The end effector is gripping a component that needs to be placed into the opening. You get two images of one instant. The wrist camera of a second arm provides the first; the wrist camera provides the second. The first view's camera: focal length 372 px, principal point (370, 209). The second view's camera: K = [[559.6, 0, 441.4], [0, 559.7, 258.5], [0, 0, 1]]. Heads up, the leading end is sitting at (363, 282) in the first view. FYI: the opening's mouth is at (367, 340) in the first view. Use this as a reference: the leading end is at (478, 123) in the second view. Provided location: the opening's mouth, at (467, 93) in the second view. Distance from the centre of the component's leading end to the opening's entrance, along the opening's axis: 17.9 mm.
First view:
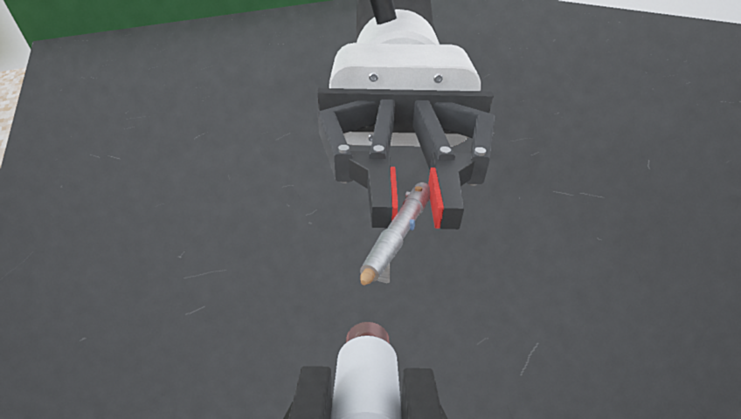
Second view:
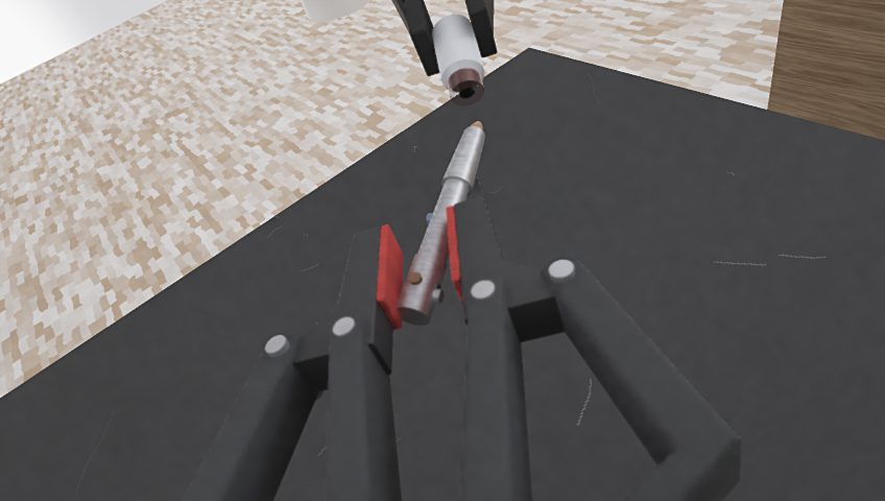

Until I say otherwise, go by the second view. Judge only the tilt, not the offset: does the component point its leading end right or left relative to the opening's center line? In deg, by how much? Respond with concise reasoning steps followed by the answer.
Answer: Leading end at (478, 123)
50 mm back along its center line: (428, 267)
If it were straight, that would be at (516, 279)
The difference has a component of 81.1 px left
At about 4.15 px/mm, that's 81.1 / 4.15 = 19.5 mm
Its tail end leans asin(19.5 / 50) = 23° that way, so its leading end points right
Final answer: 23° right
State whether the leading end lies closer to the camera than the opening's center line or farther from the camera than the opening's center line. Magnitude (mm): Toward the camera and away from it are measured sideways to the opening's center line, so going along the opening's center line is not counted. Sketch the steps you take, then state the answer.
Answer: The second view: leading end at (478, 123), opening at (467, 93)
The first view: leading end at (363, 282), opening at (367, 340)
Let g be the gap along the axis, d the offset away from the second view's camera, and s the offset to the right in the second view
s ≈ 1.1 mm
In the second view it looks 8.7 mm out along the axis: 0.73 g + 0.69 d = 8.7
In the first view it looks 15.9 mm out along the axis: 0.62 g - 0.78 d - 0.05 s = 15.9
Solving: g = 17.8 mm, d = -6.3 mm
Final answer: 6.3 mm closer
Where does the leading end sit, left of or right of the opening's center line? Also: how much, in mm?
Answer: 1.1 mm right
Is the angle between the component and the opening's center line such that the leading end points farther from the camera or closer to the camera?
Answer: farther
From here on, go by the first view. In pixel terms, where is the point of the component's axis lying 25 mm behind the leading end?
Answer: (392, 238)
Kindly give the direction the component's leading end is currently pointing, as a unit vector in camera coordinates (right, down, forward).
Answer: [-0.39, 0.46, -0.80]
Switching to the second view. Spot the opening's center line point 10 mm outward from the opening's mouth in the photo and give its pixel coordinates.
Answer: (473, 117)
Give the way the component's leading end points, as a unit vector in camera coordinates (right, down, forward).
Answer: [0.27, -0.81, 0.52]
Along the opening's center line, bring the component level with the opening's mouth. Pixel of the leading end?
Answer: (467, 78)
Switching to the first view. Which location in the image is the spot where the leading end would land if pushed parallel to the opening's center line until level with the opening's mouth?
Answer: (361, 319)
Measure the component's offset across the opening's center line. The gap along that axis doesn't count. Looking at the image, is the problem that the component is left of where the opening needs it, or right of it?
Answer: It's left of it.
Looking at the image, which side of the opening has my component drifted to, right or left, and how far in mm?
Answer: Left, 1.6 mm
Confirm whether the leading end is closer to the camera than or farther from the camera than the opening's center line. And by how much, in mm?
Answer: 6.1 mm closer
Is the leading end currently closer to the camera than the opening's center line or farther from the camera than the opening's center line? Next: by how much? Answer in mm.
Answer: 6.1 mm closer
